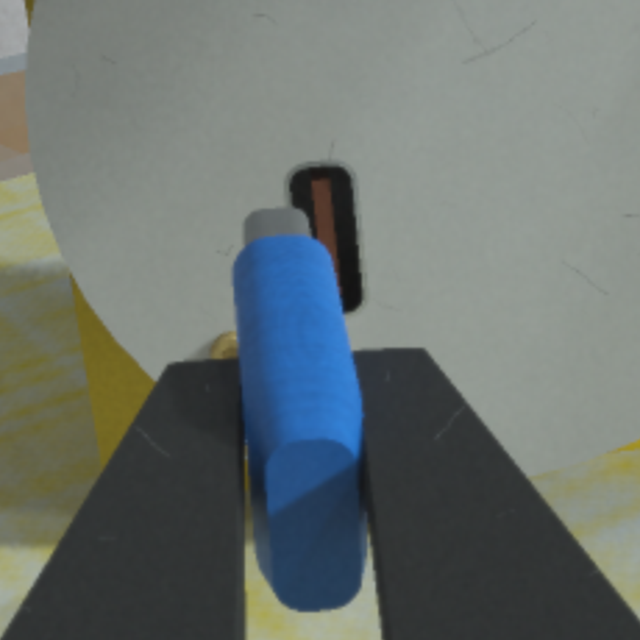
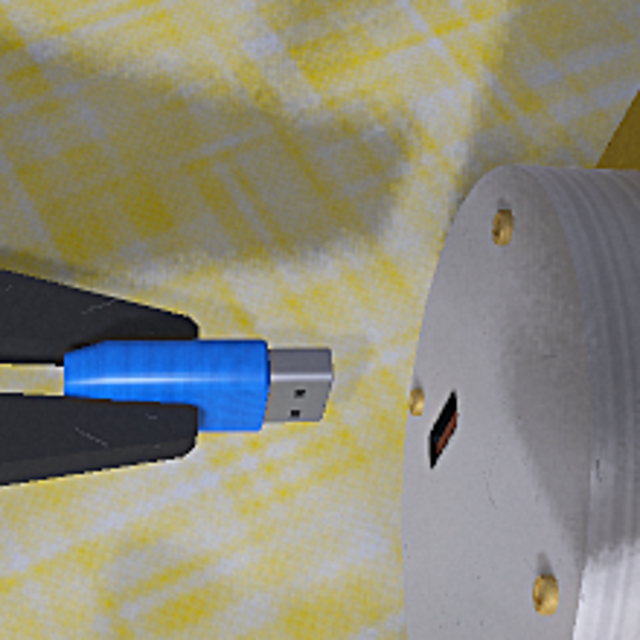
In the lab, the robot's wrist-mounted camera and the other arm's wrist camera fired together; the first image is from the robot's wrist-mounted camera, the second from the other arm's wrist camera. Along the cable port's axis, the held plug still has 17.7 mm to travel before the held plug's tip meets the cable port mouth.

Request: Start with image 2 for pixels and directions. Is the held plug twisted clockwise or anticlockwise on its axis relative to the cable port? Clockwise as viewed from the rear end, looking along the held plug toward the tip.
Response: clockwise
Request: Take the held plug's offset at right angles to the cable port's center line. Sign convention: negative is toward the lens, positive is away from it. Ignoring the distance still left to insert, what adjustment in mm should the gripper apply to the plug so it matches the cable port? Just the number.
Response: 1
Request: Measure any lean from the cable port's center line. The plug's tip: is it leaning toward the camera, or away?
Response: toward
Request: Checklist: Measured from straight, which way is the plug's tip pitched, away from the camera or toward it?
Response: The tip is pitched 2° toward the camera.
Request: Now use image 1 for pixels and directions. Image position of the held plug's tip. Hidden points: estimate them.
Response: (279, 287)
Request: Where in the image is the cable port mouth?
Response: (326, 241)
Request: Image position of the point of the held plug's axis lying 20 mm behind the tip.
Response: (295, 399)
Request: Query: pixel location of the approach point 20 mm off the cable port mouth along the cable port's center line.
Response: (336, 326)
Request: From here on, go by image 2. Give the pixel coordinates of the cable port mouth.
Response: (442, 430)
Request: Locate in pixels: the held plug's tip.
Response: (325, 385)
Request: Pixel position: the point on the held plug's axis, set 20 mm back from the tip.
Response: (188, 387)
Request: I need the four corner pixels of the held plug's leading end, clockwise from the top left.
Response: (331, 343), (333, 379), (320, 425), (318, 391)
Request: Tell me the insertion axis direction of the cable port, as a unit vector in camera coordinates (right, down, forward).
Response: [1.00, 0.05, 0.00]
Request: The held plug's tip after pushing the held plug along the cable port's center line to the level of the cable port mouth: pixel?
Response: (446, 391)
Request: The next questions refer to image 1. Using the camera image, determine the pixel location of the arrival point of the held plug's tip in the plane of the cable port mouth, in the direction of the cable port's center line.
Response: (276, 215)
